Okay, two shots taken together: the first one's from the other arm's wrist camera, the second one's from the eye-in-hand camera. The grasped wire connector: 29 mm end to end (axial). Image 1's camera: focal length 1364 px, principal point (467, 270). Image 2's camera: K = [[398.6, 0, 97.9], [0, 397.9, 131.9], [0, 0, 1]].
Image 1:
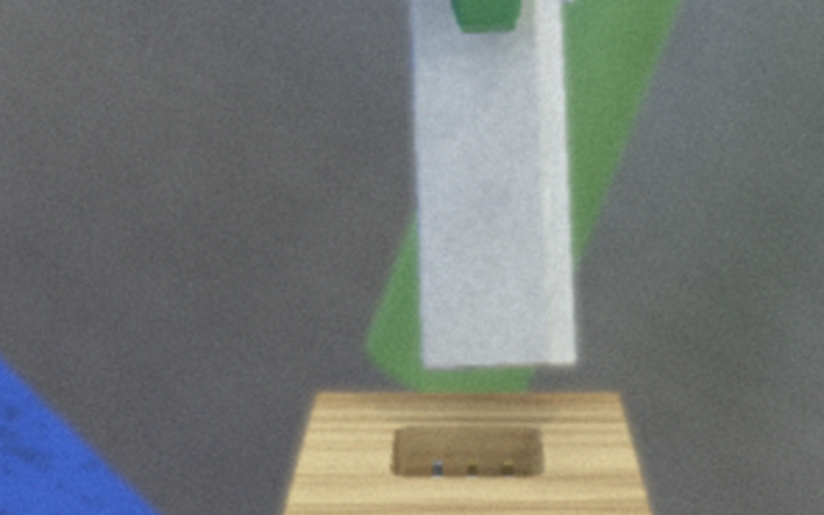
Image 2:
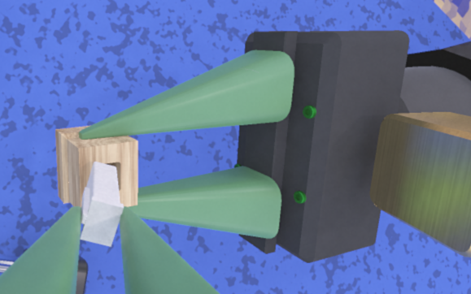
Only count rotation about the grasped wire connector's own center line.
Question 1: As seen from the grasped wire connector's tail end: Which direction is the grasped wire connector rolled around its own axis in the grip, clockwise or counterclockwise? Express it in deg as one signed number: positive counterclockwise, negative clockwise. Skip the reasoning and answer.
-16
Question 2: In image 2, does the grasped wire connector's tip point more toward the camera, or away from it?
away
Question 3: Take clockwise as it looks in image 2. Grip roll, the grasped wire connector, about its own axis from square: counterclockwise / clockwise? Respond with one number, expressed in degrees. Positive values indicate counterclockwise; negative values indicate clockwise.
-16
